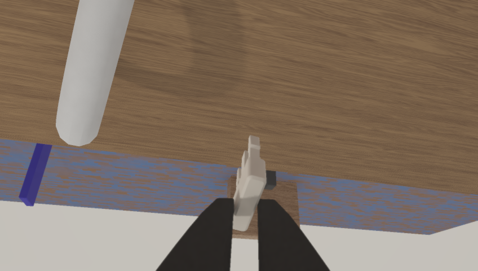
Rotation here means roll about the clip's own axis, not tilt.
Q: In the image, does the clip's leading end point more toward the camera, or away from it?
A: away
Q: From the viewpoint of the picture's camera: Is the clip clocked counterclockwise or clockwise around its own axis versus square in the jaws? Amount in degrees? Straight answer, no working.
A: clockwise, 16°
